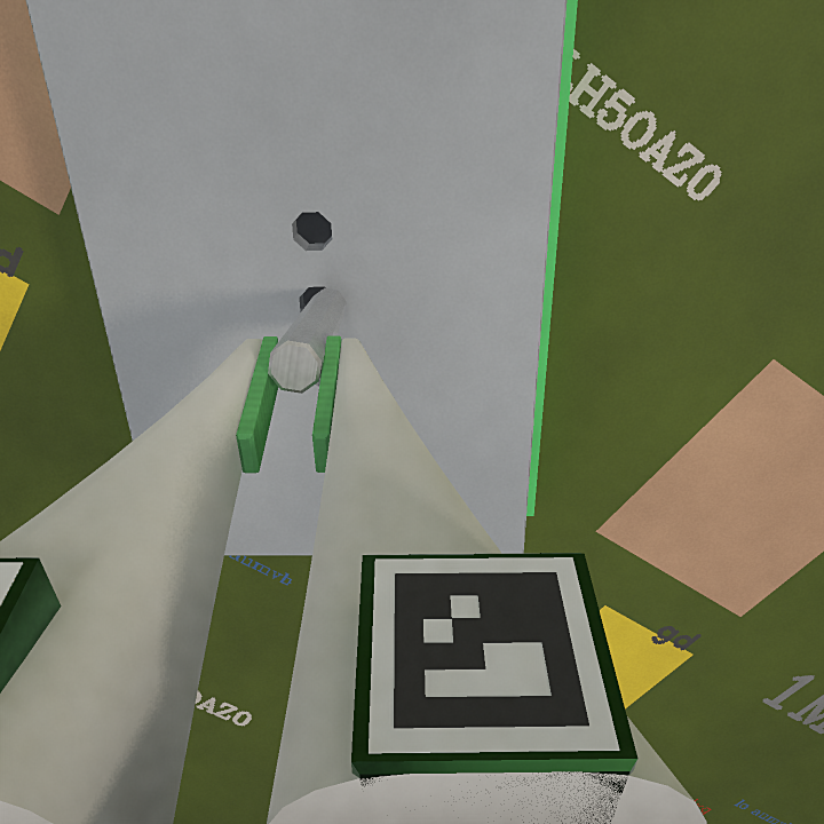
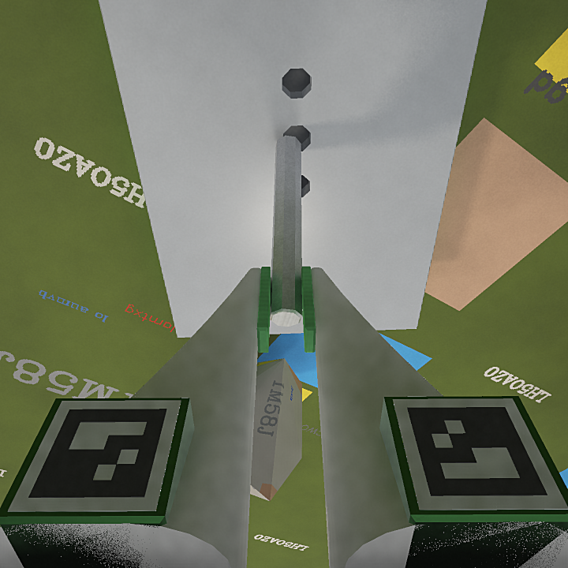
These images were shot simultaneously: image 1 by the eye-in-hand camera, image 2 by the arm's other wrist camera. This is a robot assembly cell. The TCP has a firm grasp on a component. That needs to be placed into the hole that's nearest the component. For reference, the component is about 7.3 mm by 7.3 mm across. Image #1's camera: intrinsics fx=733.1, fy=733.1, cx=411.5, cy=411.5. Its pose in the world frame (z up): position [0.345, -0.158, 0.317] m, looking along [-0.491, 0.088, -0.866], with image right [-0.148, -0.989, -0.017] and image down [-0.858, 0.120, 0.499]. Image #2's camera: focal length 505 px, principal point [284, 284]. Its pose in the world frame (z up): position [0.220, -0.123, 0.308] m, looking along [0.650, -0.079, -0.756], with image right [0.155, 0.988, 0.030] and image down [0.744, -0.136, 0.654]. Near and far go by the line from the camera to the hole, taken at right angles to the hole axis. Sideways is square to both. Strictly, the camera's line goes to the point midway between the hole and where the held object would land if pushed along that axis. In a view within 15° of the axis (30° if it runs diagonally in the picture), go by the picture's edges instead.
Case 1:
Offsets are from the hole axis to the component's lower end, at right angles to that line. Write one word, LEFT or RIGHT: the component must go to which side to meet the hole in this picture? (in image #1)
LEFT

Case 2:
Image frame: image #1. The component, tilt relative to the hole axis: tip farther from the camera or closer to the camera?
farther

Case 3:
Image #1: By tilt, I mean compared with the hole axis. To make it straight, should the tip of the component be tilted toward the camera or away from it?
The tip should be tilted 14° toward the camera.

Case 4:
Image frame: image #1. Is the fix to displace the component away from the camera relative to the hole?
Yes

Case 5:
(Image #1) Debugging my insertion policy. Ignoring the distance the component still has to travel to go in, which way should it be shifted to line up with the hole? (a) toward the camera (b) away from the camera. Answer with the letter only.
b

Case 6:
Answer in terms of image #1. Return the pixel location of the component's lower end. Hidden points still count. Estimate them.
[329, 305]

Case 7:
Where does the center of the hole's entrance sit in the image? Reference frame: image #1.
[318, 304]

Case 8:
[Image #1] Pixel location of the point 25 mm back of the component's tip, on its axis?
[318, 323]

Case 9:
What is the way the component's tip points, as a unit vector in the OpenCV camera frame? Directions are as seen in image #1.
[-0.03, -0.28, 0.96]

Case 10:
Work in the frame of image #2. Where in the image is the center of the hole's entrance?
[297, 138]

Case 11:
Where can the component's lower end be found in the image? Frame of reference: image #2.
[288, 144]

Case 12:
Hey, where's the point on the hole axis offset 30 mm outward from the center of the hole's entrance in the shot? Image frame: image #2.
[302, 188]

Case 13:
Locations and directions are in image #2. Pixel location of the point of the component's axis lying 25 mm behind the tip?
[287, 204]

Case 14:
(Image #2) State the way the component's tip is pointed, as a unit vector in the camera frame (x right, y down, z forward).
[0.01, -0.81, 0.58]

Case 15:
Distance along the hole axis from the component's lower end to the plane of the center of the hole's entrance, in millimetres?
2.3 mm

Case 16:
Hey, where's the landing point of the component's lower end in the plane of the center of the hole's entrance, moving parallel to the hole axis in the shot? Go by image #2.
[288, 141]

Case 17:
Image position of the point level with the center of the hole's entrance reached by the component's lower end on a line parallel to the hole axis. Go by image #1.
[330, 301]
